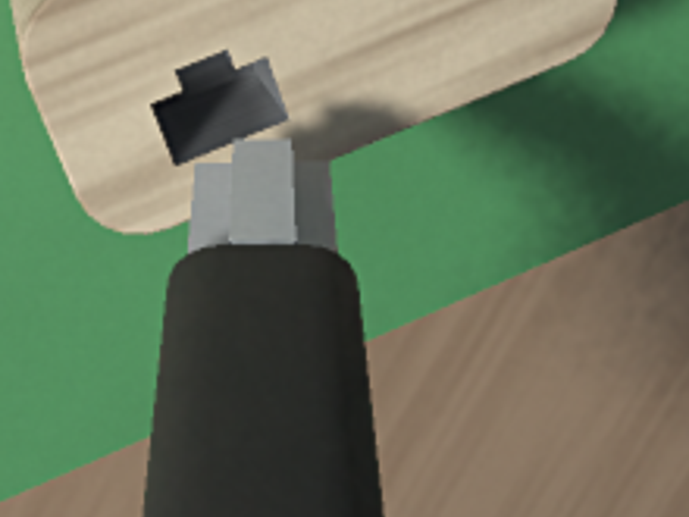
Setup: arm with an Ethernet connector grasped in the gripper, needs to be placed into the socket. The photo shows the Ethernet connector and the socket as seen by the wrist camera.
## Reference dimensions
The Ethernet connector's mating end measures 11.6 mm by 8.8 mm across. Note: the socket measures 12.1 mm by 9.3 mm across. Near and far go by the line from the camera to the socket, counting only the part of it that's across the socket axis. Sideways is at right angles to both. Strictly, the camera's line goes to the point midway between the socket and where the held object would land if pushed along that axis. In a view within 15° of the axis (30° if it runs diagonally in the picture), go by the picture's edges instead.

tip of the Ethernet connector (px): [262, 192]
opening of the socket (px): [220, 111]
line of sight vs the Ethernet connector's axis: 33 degrees
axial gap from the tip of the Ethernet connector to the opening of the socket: 13 mm
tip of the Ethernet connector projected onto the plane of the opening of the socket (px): [231, 139]
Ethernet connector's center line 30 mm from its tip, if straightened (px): [369, 377]
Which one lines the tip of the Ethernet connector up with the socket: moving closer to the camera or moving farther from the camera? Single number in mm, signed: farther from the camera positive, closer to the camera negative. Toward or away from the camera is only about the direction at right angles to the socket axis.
-3
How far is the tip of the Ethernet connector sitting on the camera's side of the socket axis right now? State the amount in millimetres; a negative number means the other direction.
-3
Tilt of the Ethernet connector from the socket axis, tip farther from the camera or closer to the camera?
closer
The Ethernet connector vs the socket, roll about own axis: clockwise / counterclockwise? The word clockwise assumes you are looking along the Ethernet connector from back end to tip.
clockwise
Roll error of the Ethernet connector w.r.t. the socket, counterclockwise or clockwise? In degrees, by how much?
clockwise, 17 degrees
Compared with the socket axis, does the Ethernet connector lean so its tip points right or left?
right
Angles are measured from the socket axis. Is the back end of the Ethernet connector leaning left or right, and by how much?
Left, 16°
